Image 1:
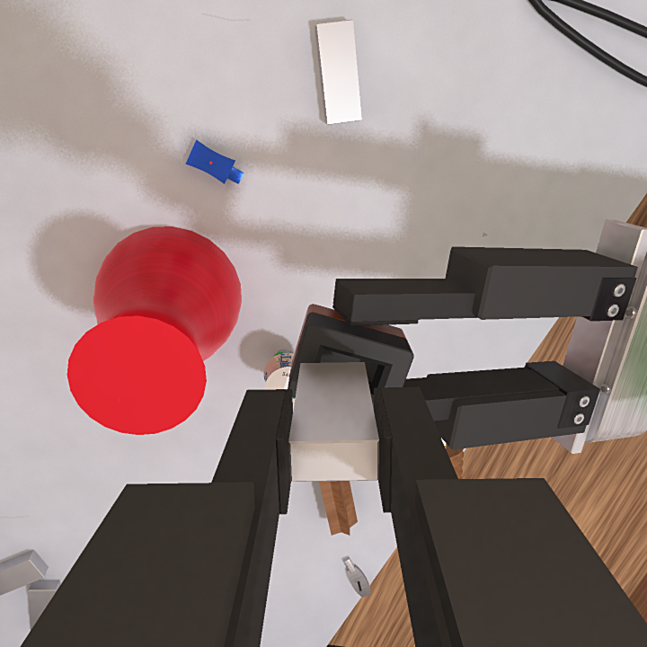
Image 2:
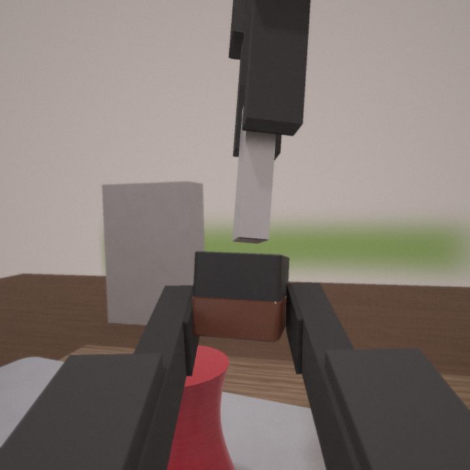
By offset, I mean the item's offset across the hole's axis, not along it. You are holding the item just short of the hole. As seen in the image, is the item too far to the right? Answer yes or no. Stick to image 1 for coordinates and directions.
No
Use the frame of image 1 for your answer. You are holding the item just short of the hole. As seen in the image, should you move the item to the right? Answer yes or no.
Yes
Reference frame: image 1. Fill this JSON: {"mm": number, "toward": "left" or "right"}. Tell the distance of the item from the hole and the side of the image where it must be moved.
{"mm": 5.4, "toward": "right"}
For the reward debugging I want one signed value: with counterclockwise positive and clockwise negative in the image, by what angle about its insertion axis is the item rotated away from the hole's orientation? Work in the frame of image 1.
17.5°
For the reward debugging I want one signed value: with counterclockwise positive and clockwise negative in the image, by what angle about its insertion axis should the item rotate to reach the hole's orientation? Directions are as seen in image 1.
-17.5°
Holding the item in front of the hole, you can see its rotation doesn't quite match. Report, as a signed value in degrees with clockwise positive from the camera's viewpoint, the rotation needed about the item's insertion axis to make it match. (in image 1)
+17.5 degrees
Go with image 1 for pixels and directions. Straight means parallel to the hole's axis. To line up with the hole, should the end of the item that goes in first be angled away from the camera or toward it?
toward
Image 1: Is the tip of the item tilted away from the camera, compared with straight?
Yes
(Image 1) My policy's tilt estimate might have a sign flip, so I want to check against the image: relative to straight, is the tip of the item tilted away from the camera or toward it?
The tip is tilted away from the camera.
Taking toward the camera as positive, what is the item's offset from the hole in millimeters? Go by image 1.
1.6 mm
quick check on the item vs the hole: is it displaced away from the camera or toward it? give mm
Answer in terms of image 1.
toward the camera, 1.6 mm
